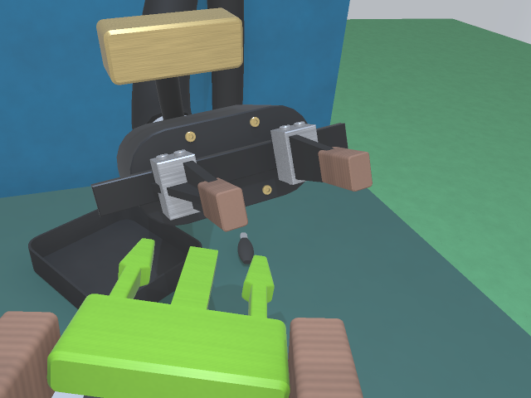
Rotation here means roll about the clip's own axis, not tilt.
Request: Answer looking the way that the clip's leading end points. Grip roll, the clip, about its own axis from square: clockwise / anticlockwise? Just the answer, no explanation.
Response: Clockwise
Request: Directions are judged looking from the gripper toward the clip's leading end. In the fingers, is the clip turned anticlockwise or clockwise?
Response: Clockwise
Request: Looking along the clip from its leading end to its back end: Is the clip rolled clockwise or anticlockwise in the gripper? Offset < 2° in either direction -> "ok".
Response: Anticlockwise
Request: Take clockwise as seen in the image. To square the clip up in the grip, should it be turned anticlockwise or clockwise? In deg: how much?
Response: 8° anticlockwise
